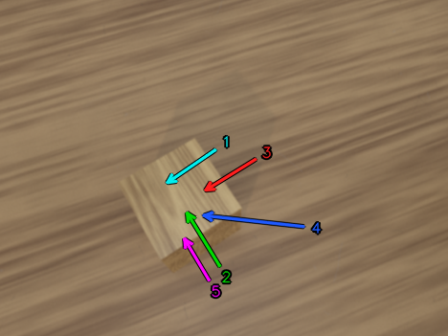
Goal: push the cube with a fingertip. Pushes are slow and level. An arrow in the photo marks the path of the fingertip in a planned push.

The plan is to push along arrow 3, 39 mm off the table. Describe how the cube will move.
It slides along with almost no turn.

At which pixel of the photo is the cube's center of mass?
(183, 207)

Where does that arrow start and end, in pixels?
From (255, 159) to (205, 190)
